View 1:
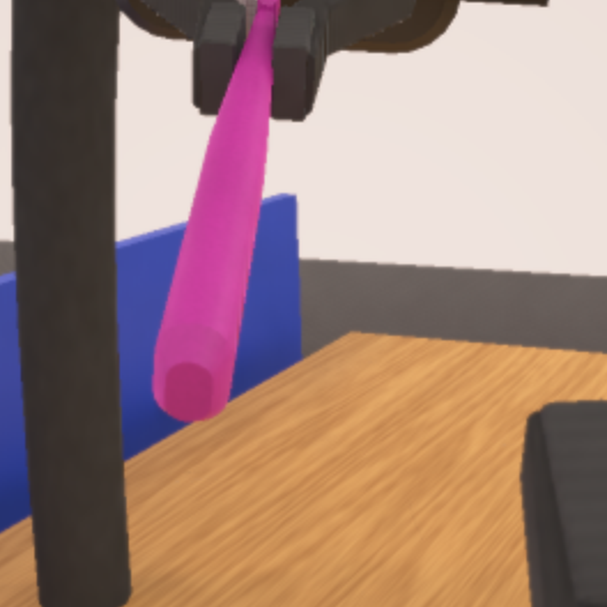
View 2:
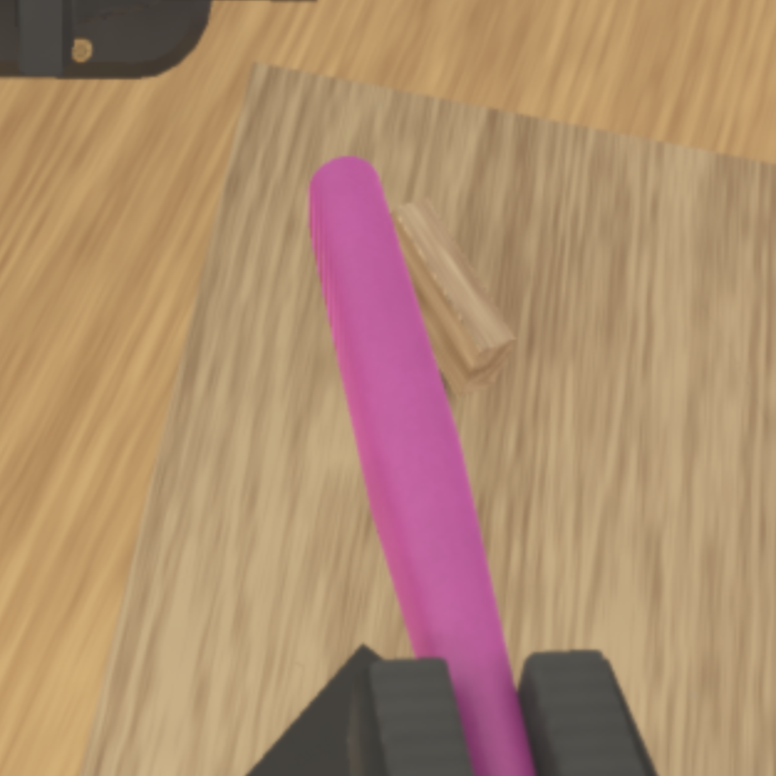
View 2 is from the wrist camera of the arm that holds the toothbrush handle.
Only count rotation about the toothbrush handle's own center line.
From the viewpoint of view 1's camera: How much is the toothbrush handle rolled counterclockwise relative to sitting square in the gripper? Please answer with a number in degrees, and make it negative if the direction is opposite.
-4
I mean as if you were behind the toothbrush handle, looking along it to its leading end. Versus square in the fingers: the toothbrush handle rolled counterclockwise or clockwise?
counterclockwise
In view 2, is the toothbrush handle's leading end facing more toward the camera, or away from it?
away
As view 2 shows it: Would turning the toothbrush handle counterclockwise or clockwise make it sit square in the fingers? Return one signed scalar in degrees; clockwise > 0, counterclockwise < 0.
4
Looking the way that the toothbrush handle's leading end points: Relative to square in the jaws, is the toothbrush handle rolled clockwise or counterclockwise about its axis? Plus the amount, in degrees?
4° counterclockwise
